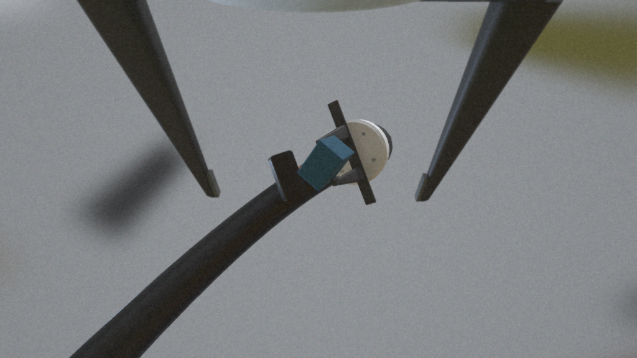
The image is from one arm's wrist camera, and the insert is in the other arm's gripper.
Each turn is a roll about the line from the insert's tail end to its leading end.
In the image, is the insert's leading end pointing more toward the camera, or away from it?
toward
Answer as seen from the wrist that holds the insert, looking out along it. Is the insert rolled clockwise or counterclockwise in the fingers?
clockwise
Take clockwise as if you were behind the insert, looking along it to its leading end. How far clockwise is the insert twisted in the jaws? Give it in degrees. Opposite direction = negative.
29
